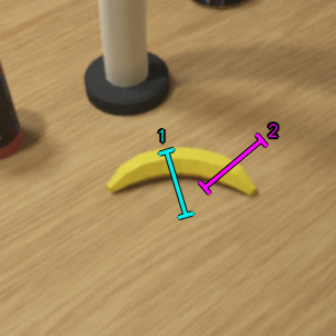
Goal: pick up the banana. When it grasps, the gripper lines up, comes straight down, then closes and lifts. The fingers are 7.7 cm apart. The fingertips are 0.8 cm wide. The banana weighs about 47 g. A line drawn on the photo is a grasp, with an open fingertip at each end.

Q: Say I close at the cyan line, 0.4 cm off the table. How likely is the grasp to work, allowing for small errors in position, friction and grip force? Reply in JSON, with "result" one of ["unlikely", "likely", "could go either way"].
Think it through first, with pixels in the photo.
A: Open fingertips: [166, 151] and [185, 215]
Way in: clear.
The fingers overlap it by 1.9 cm from their tips.
Width at the pads: 2.6 cm
Once gripped, the pads press on it head-on.
Weight: about 47 g
Center of mass: [181, 167], 1.1 cm horizontally from the middle of where it's gripped
The pads can hold that.
Answer: {"result": "likely"}
